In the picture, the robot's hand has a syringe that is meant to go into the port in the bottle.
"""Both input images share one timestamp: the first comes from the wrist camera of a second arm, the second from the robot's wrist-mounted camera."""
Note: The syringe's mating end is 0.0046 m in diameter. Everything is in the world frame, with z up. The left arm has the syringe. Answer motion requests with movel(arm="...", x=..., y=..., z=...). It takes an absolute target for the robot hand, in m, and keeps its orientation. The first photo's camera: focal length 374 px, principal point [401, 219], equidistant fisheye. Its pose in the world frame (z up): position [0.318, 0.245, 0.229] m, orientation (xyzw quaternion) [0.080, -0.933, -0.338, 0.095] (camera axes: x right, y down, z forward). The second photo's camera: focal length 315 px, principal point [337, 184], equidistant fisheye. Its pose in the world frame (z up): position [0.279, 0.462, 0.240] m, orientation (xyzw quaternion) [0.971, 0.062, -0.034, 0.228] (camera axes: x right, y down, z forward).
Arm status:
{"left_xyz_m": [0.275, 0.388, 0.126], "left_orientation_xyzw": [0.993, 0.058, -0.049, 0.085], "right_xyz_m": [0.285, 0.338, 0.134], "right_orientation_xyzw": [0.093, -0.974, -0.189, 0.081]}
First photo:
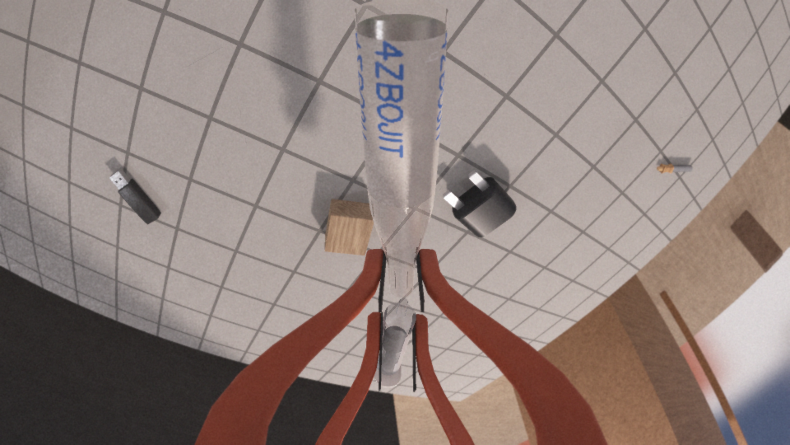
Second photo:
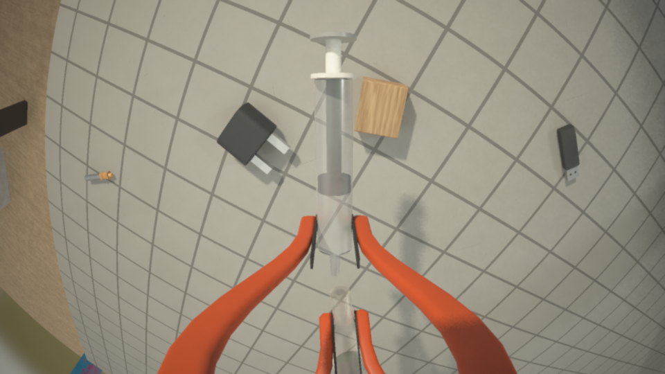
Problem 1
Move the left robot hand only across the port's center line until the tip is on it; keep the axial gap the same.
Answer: movel(arm="left", x=0.276, y=0.388, z=0.125)

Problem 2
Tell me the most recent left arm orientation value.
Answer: [0.993, 0.058, -0.049, 0.085]

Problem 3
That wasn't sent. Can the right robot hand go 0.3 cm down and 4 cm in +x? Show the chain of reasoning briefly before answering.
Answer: Now at [0.285, 0.338, 0.134]
Move by [0.040, 0.000, -0.003]
x: 0.285 + 0.040 = 0.325
y: 0.338 + 0.000 = 0.338
z: 0.134 - 0.003 = 0.131
Answer: movel(arm="right", x=0.325, y=0.338, z=0.131)
